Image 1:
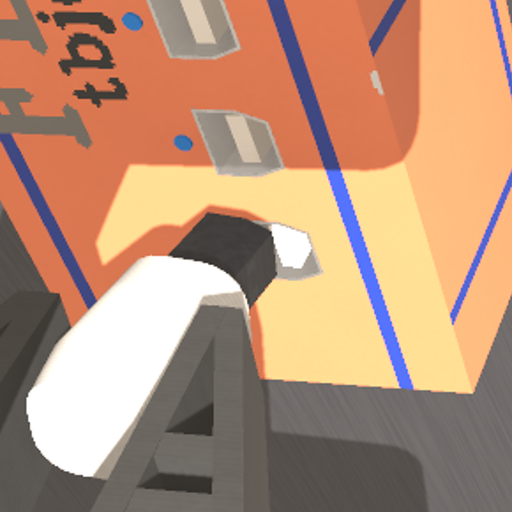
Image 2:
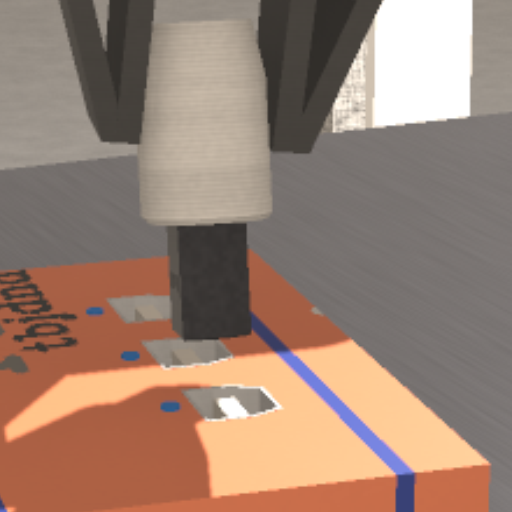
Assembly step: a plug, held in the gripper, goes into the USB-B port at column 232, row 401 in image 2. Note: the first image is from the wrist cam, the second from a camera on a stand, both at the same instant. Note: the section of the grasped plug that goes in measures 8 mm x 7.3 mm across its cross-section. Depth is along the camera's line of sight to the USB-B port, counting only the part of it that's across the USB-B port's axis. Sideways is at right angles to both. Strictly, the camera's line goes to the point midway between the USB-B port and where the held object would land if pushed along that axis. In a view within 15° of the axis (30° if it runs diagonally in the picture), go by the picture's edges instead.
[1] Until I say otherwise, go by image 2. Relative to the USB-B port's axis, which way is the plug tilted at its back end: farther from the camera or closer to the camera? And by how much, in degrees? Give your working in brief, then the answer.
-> If it were straight, the plug would be seen about 71° from end-on
It's seen about 82° from end-on
Its back end leans 82 - 71 = 11° farther from the camera, so its tip points closer to the camera
Final answer: farther, 11 degrees
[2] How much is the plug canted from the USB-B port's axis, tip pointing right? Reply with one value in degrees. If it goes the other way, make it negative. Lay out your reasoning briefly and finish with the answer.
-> Tip at [212, 334]
30 mm back along its center line: [197, 44]
If it were straight, that would be at [212, 50]
The difference has a component of 14.8 px left
At about 9.84 px/mm, that's 14.8 / 9.84 = 1.5 mm
Its back end leans asin(1.5 / 30) = 3° that way, so its tip points right
Final answer: 3
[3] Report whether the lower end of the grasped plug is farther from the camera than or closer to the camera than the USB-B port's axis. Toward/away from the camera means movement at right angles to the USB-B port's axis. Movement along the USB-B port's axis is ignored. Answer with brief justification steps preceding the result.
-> Image 2: tip at [212, 334], USB-B port at [232, 401]
Image 1: tip at [244, 247], USB-B port at [281, 251]
Let g be the gap along the axis, d the offset away from image 2's camera, and s the offset to the right in image 2
s ≈ -2.1 mm
In image 2 it looks 6.9 mm out along the axis: 0.93 g + 0.36 d = 6.9
In image 1 it looks 1.5 mm out along the axis: 0.77 g - 0.6 d - 0.21 s = 1.5
Solving: g = 5.4 mm, d = 5.2 mm
Final answer: farther
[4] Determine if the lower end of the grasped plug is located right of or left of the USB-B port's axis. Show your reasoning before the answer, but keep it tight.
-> Tip at [212, 334], USB-B port at [232, 401]
Gap along the axis ≈ 5.4 mm
Pushed straight in, it lands at [212, 383]
Its miss has a component of 20.6 px left
Scale that way ≈ 9.71 px/mm
Offset = 20.6 / 9.71 = 2.1 mm
Final answer: left
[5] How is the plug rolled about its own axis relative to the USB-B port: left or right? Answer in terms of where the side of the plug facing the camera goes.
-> left
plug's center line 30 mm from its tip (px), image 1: [99, 416]
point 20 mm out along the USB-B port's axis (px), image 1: [208, 381]
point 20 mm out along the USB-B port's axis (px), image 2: [233, 212]
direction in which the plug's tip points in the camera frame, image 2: [0.05, 1.00, 0.05]
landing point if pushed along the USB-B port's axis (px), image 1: [263, 214]
